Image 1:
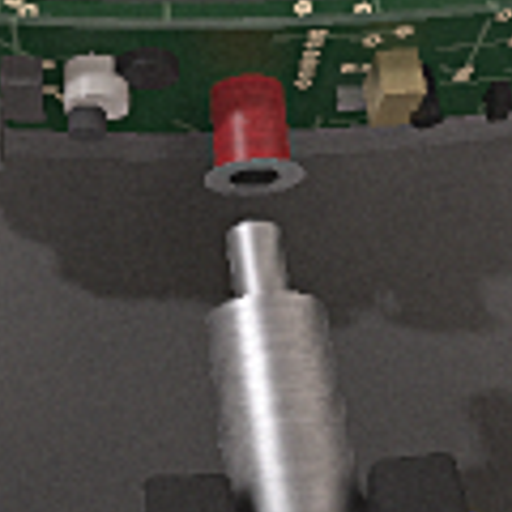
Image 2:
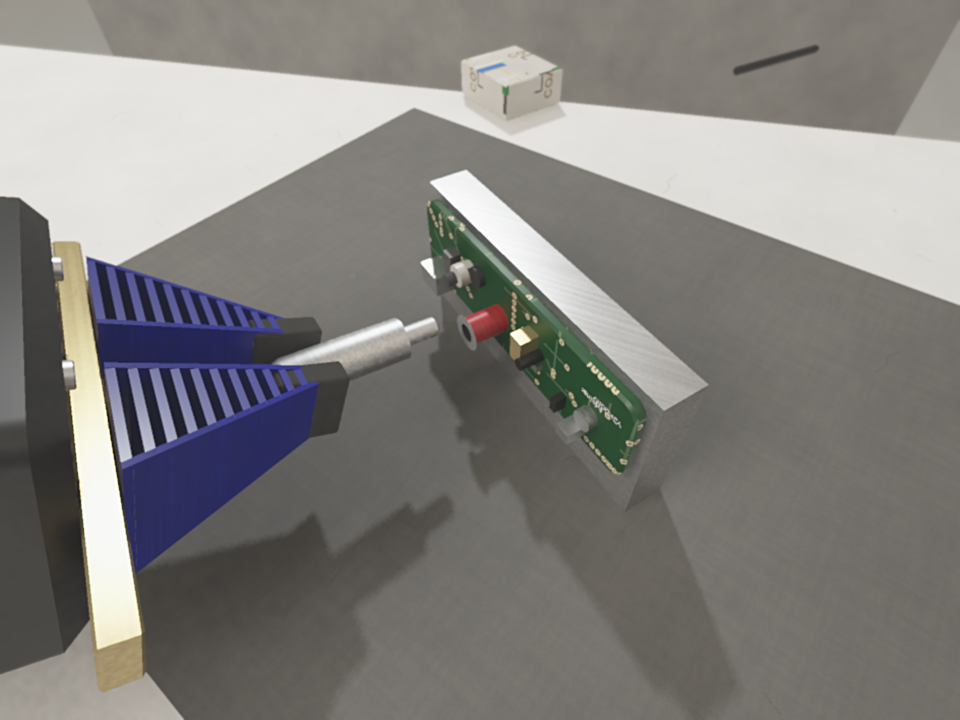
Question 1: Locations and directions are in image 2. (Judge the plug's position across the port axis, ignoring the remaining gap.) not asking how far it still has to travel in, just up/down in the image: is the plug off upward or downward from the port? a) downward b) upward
b
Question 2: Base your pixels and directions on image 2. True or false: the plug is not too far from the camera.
True
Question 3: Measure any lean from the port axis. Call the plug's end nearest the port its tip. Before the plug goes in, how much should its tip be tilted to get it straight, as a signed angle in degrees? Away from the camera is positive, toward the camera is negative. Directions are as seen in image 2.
-6°
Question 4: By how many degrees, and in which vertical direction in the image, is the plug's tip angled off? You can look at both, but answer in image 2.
3° down
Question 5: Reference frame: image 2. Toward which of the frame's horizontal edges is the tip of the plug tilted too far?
Toward the bottom edge
